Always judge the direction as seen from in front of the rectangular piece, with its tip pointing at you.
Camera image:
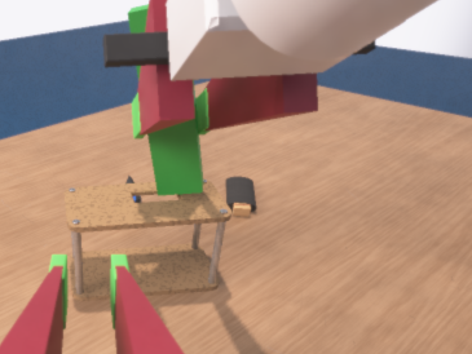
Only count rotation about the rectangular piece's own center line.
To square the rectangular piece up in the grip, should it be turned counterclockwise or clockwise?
Clockwise
